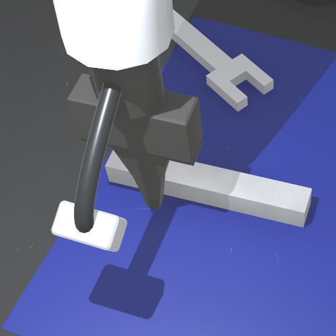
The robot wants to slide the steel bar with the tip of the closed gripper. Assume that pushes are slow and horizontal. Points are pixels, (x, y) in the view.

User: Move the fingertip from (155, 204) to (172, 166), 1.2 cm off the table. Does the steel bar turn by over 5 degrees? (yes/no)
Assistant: yes
